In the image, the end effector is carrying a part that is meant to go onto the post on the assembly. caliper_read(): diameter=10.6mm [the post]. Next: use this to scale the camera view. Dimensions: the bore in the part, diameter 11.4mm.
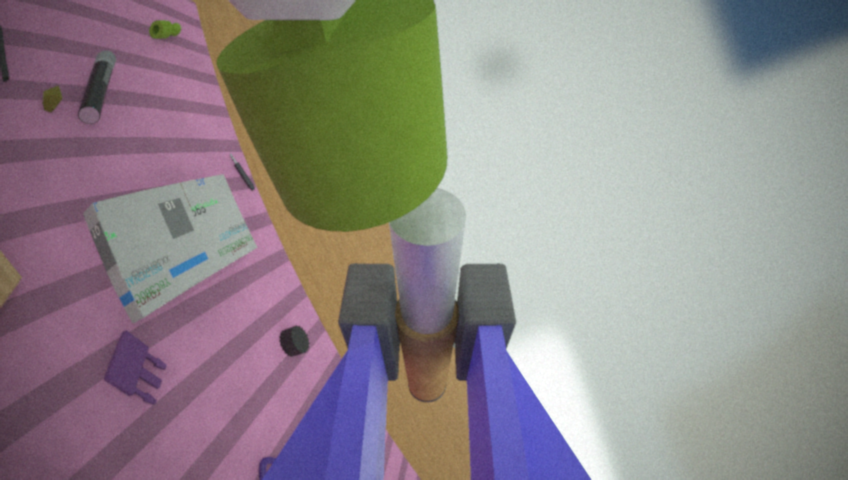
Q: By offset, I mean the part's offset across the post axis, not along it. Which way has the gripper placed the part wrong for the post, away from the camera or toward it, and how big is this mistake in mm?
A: Away from the camera, 4 mm.

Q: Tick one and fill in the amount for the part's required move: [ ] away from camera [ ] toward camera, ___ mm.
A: Toward camera, 4 mm

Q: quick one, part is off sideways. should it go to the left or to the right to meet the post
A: to the right

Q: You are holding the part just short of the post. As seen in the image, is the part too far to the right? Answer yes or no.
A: No

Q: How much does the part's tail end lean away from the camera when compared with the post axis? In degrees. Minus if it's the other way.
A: 1

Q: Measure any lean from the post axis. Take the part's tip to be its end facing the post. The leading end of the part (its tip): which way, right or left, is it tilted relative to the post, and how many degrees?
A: Right, 5°
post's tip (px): (427, 214)
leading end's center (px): (361, 165)
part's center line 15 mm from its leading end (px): (332, 60)
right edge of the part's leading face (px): (446, 152)
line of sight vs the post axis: 41°
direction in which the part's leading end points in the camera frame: [0.09, 0.62, 0.78]
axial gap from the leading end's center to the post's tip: 7 mm
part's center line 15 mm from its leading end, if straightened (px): (345, 58)
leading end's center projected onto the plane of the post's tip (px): (367, 200)
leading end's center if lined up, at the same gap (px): (427, 178)
